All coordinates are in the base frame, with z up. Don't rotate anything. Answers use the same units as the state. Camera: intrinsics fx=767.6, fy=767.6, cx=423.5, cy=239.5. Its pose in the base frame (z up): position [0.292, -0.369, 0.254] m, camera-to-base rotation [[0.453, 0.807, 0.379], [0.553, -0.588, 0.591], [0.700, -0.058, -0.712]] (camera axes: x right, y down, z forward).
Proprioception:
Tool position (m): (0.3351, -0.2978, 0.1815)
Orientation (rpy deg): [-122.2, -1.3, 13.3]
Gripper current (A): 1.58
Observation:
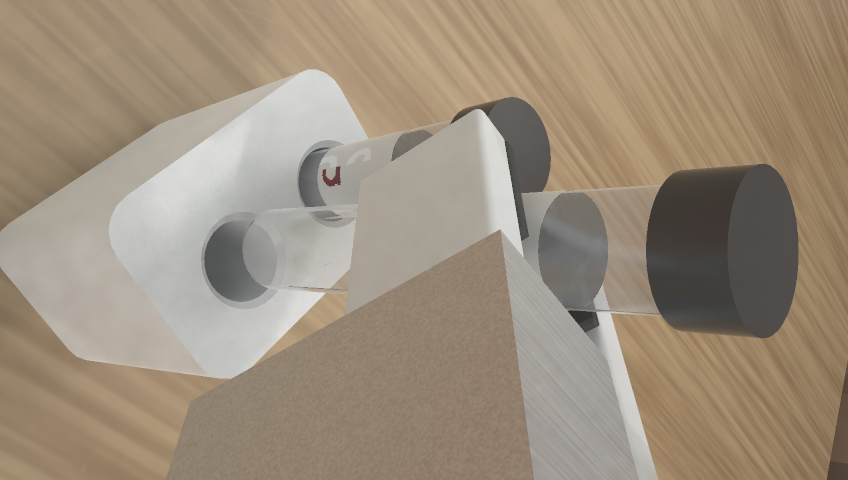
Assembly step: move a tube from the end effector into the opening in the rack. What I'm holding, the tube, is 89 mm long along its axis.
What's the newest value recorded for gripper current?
1.58 A
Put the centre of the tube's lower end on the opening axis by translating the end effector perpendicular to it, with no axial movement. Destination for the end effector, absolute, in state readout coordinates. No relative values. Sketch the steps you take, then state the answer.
Now at (0.3351, -0.2978, 0.1815)
Move by (0.0005, -0.0023, 0.0000)
x: 0.3351 + 0.0005 = 0.3356
y: -0.2978 - 0.0023 = -0.3001
z: 0.1815 + 0.0000 = 0.1815
Answer: (0.3356, -0.3001, 0.1815)
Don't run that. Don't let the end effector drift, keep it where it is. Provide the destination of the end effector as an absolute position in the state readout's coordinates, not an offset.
(0.3351, -0.2978, 0.1815)
